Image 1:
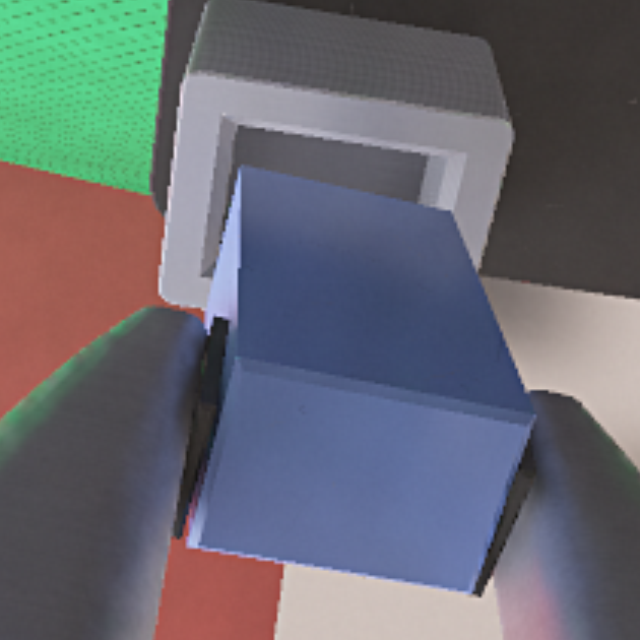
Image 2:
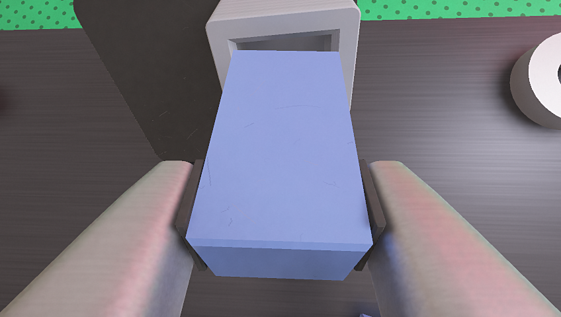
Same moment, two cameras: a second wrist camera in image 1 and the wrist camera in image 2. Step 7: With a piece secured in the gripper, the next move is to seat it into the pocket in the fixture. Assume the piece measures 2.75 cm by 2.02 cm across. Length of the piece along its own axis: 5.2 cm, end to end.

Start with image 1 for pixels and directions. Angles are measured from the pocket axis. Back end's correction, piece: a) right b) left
b
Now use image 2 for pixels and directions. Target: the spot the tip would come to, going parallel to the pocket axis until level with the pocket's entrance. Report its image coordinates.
(285, 69)
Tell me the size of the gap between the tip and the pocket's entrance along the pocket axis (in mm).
7.3 mm
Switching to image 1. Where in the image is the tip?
(327, 257)
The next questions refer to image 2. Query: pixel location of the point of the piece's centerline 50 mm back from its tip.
(279, 254)
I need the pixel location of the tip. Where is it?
(285, 81)
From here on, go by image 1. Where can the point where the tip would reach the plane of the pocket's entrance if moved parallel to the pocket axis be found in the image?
(328, 228)
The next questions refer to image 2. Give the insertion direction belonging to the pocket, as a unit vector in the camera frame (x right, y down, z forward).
[0.00, -0.70, 0.71]
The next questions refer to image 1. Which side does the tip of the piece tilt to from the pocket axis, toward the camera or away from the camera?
Away
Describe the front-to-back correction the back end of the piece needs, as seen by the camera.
Leaning away from the camera
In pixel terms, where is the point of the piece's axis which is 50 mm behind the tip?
(359, 474)
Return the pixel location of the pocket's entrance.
(329, 216)
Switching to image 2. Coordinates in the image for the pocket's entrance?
(286, 74)
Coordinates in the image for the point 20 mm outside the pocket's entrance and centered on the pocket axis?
(287, 110)
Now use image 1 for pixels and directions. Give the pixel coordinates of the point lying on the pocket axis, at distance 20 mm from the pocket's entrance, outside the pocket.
(327, 299)
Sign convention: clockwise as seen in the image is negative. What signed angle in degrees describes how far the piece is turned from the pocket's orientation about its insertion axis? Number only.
-5
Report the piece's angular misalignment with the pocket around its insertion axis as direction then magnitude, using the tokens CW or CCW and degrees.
CW 5
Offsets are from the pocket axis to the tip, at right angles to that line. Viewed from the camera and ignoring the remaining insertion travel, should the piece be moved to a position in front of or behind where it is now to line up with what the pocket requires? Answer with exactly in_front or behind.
in_front
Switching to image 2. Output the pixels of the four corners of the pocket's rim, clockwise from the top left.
(235, 45), (332, 36), (329, 100), (247, 106)
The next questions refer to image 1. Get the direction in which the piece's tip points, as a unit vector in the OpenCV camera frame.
[-0.07, -0.37, 0.93]
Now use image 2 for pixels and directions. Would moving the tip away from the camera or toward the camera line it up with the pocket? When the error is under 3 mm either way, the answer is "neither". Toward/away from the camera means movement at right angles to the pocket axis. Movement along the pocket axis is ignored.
neither
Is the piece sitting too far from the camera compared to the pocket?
No
